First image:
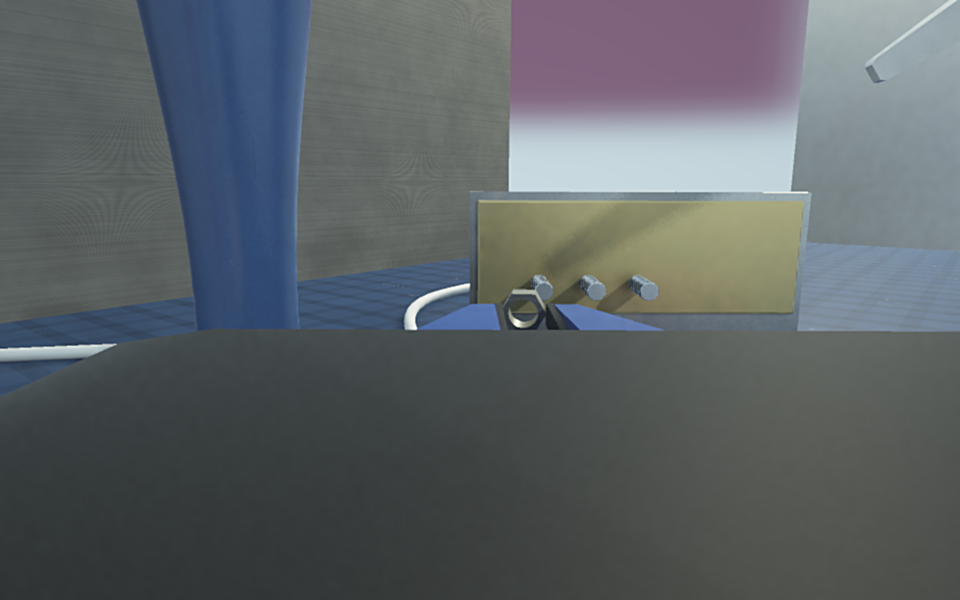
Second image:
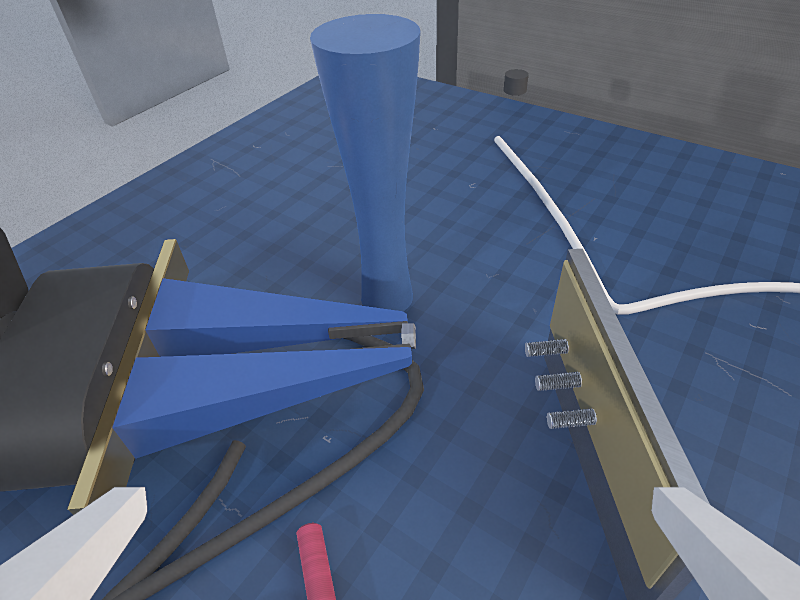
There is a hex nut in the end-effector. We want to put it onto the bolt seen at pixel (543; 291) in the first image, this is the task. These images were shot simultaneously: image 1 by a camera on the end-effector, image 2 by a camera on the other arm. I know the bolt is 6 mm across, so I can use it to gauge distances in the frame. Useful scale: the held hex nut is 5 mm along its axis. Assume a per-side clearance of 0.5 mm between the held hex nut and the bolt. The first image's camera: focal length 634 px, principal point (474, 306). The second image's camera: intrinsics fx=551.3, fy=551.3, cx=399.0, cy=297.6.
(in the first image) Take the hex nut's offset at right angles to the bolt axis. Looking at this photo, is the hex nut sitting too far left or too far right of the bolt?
It's sitting too far left.
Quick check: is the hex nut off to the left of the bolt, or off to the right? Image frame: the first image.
It's off to the left.
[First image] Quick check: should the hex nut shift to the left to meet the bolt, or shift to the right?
It should shift to the right.
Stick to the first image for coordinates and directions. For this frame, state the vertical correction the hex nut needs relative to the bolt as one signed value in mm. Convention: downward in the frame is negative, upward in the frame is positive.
-3.4 mm
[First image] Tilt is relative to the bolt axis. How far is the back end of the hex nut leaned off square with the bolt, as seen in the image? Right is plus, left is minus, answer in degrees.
-7°
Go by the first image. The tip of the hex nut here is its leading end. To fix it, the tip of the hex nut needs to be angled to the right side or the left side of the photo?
It needs to be angled to the left side.
